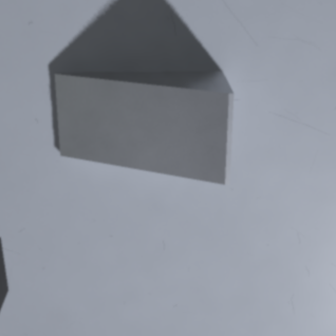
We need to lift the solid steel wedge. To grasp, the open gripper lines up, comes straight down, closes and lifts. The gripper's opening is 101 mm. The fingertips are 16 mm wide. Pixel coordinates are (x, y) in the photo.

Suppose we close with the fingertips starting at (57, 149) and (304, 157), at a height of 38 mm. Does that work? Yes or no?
No
